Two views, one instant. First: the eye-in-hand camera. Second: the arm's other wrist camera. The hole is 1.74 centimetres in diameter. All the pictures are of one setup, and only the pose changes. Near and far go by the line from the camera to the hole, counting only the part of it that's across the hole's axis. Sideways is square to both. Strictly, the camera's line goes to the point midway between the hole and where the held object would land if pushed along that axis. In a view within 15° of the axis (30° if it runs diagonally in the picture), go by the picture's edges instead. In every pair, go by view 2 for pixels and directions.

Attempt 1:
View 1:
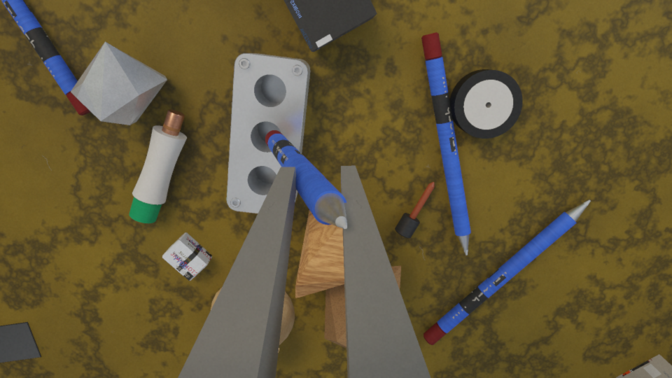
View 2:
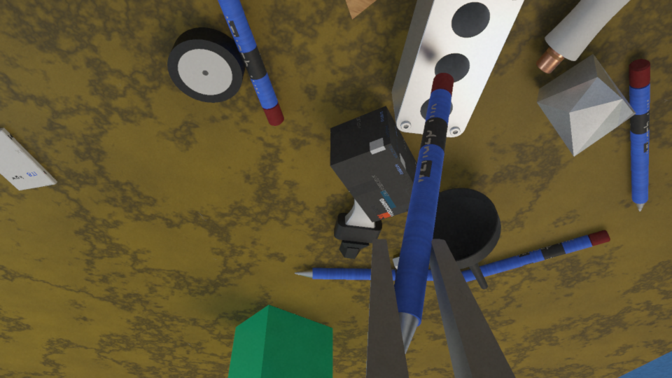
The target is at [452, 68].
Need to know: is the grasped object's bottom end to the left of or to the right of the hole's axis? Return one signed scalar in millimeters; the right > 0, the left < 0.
-5.4
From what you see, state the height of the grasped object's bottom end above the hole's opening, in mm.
9.4

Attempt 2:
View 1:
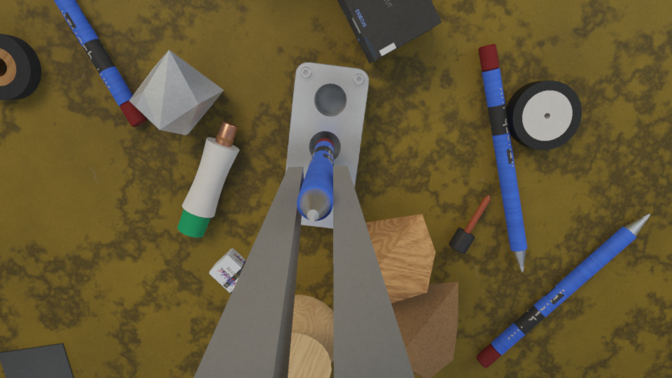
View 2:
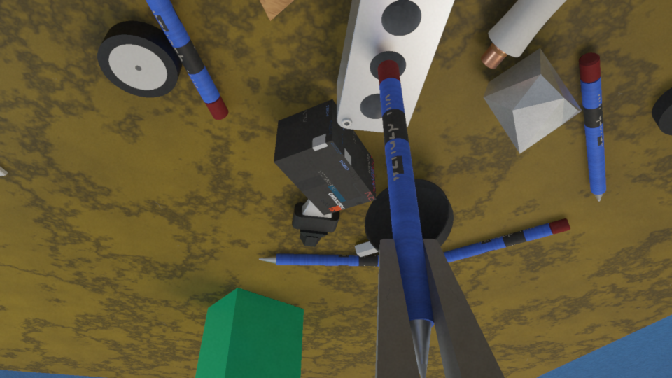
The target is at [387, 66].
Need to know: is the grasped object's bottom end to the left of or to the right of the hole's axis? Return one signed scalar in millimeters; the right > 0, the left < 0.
0.0
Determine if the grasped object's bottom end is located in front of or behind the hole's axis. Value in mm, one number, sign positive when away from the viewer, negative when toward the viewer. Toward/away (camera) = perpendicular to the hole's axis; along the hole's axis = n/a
0.0
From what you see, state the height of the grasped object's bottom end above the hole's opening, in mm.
0.7

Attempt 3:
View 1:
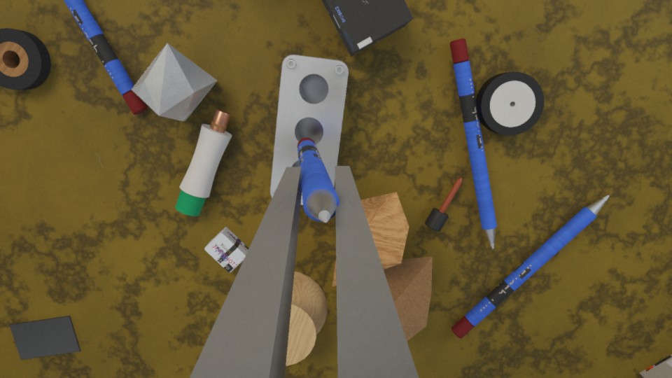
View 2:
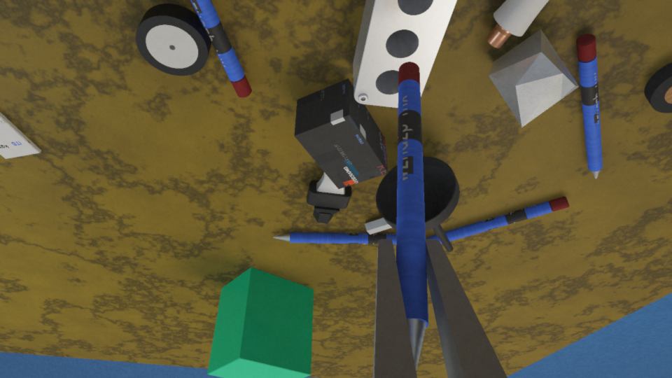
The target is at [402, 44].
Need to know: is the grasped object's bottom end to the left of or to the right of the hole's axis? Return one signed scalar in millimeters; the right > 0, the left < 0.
1.4
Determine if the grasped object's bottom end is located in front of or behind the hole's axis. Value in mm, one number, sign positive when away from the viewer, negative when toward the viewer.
-5.2
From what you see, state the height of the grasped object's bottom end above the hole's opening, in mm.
28.0

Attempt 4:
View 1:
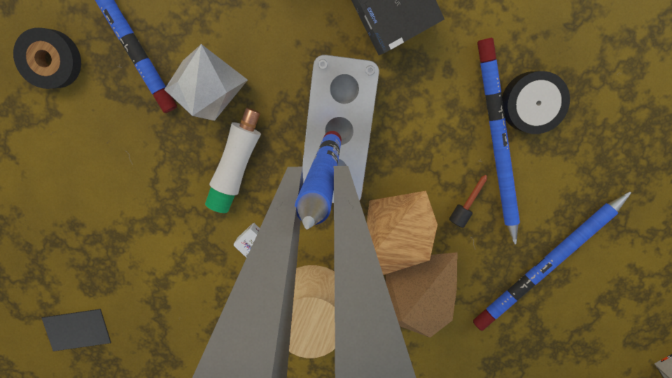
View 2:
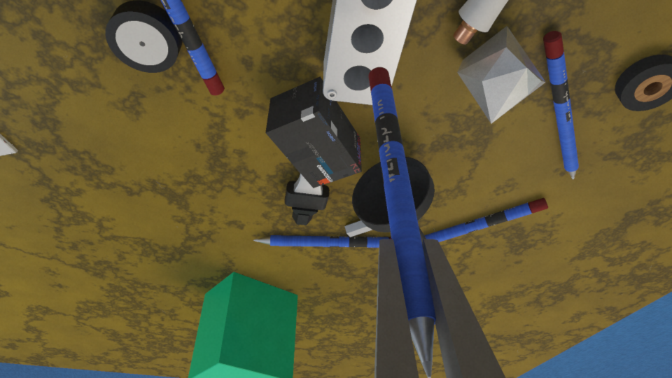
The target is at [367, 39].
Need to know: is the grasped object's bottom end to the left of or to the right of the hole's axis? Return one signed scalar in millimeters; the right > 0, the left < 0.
4.0
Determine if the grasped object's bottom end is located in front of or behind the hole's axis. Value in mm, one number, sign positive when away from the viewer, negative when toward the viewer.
-0.1
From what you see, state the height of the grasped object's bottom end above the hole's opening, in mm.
31.8

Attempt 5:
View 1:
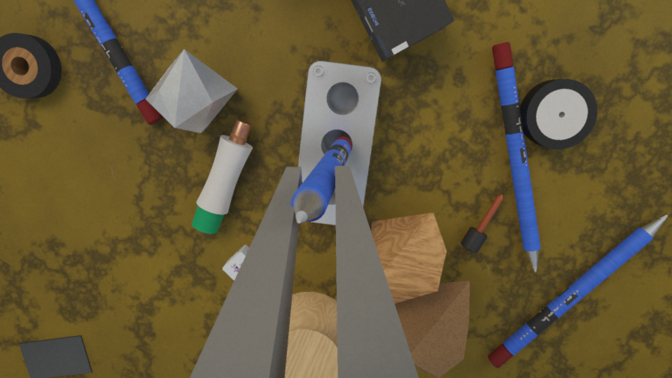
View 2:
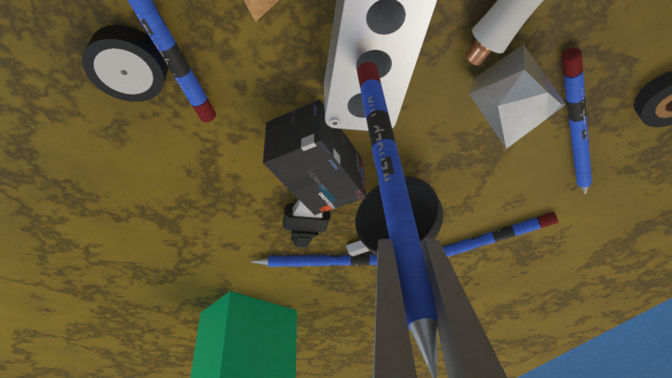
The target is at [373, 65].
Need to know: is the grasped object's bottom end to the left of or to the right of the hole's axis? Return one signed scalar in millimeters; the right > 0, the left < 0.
-3.5
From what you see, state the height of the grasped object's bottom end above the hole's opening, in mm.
2.8

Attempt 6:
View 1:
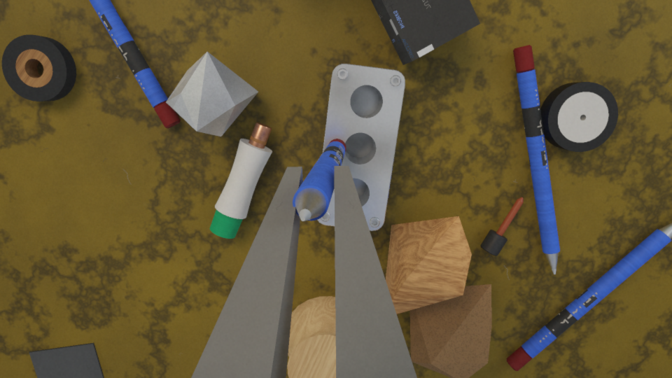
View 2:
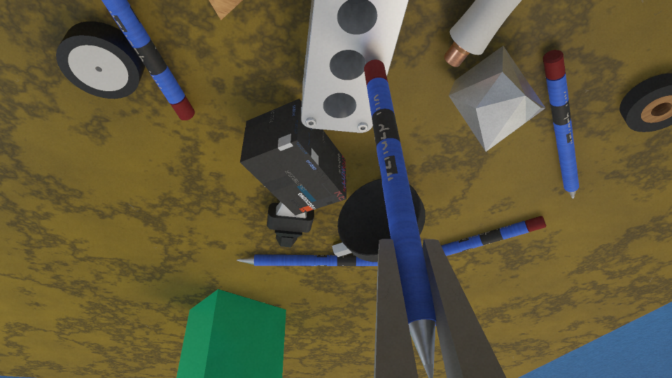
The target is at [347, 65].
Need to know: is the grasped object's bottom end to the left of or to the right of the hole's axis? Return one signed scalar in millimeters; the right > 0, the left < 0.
12.3
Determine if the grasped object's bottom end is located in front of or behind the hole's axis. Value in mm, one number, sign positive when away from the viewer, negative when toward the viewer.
2.1
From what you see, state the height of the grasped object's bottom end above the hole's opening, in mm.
0.3
